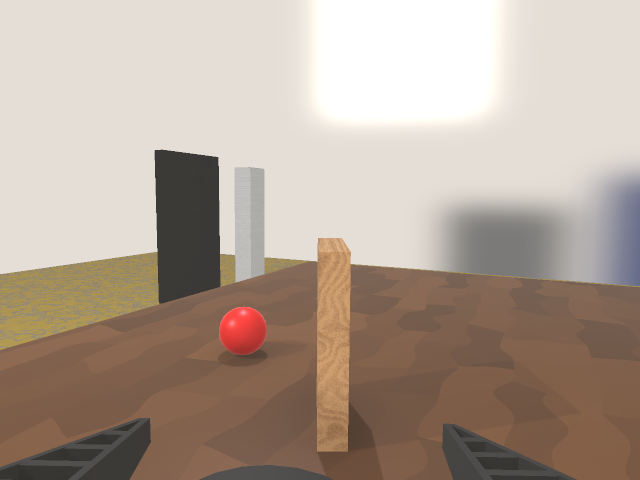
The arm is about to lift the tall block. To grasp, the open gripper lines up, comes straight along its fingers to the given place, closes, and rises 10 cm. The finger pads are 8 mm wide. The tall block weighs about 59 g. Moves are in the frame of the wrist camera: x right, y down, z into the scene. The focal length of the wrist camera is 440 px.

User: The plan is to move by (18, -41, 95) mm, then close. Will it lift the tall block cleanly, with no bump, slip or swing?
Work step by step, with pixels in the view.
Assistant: Open fingertips: (252, 275) and (425, 277)
Their height above the table: 81 mm
Way in: clear.
The fingers overlap it by 29 mm from their tips.
Width at the pads: 15 mm
Once gripped, the pads press on it head-on.
Weight: about 59 g
Center of mass: (331, 332)
The pads can hold that.
Answer: Yes
